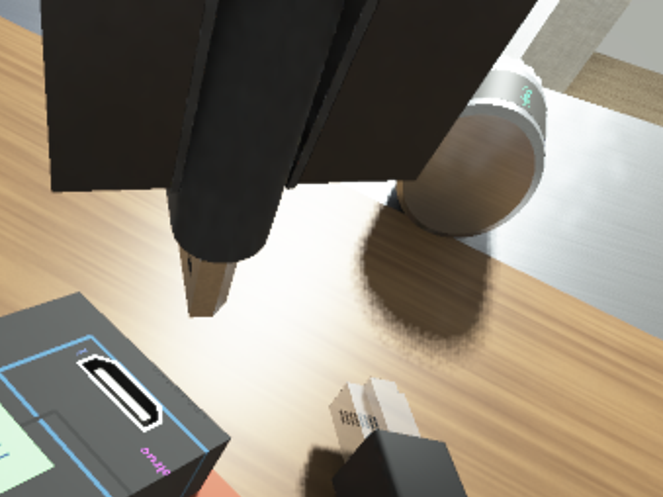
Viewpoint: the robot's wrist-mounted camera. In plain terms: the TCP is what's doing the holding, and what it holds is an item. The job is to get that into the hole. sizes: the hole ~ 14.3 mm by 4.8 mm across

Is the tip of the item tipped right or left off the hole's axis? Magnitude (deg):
8 degrees right

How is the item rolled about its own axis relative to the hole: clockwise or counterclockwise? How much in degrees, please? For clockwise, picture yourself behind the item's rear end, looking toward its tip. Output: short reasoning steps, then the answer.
Across its tip, its midline runs from [181, 271] to [220, 269]
Matched to the hole, that would run from [186, 279] to [215, 261]
So it's rolled about 35° clockwise
So: 35 degrees clockwise

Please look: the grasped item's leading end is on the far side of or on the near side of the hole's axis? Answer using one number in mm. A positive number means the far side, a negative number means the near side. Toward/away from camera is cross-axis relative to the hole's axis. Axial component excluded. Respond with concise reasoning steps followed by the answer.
Tip at [201, 270], hole at [123, 389]
Gap along the axis ≈ 23.7 mm
Pushed straight in, it lands at [141, 409]
Its miss has a component of 11.8 px to the near side
Scale that way ≈ 4.72 px/mm
Offset = 11.8 / 4.72 = 2.5 mm
So: -2.5

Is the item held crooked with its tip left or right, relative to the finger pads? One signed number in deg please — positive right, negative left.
0

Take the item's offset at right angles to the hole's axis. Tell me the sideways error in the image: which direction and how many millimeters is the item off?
Right, 3.5 mm

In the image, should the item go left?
Yes

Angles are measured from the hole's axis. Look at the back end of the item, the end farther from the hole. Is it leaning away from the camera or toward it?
Toward it

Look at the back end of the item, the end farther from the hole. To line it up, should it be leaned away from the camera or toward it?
Away
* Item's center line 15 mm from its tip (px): [225, 157]
